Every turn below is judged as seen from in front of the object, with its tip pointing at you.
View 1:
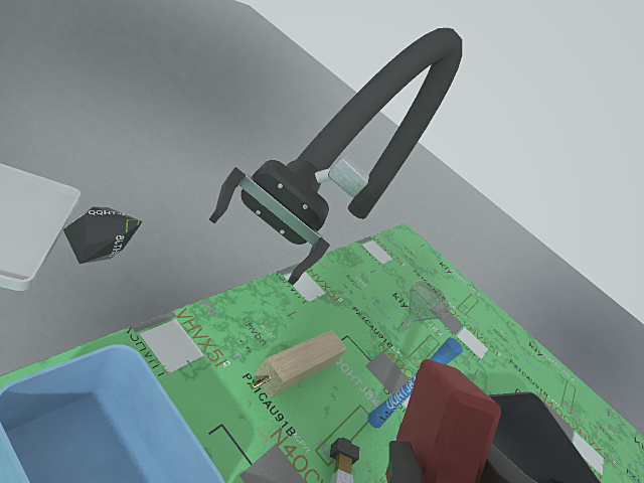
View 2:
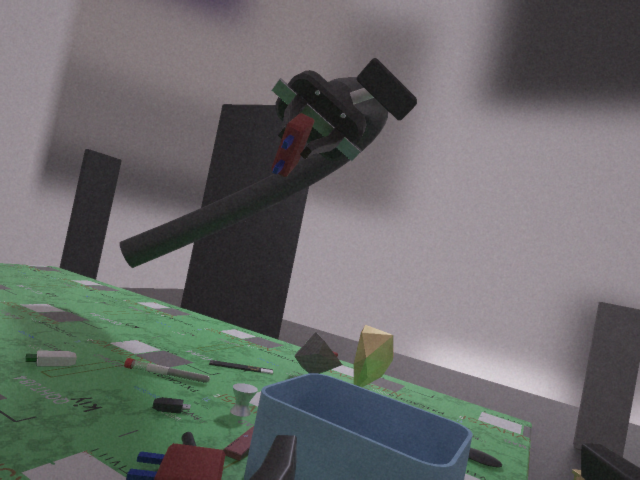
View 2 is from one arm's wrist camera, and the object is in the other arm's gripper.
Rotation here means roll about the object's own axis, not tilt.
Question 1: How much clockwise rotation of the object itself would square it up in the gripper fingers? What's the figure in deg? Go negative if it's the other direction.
17
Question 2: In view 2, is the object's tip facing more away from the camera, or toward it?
toward
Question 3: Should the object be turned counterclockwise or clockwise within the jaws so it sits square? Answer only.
clockwise
